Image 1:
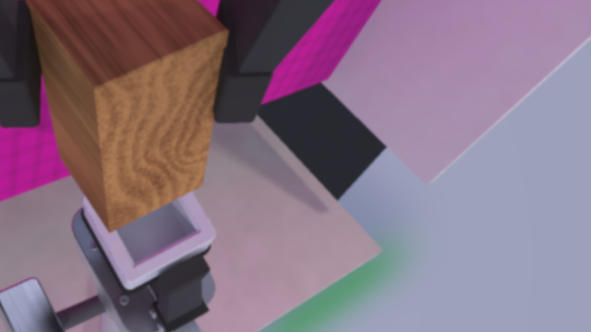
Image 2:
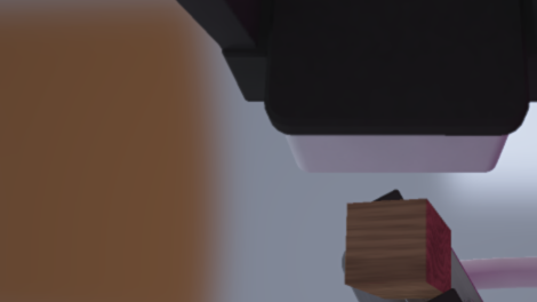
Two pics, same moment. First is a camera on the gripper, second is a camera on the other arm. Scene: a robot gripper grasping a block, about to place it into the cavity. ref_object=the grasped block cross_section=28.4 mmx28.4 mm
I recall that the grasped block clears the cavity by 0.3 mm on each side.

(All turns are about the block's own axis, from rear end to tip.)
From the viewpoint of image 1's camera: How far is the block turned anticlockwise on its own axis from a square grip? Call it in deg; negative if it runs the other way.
29
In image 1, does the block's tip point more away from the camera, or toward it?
Away
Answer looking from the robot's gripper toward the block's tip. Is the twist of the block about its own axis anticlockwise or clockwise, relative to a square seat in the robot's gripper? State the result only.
Anticlockwise
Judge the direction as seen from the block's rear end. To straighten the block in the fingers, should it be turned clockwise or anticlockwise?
Clockwise
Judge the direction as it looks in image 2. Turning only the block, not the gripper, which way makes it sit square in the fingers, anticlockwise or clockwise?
Anticlockwise
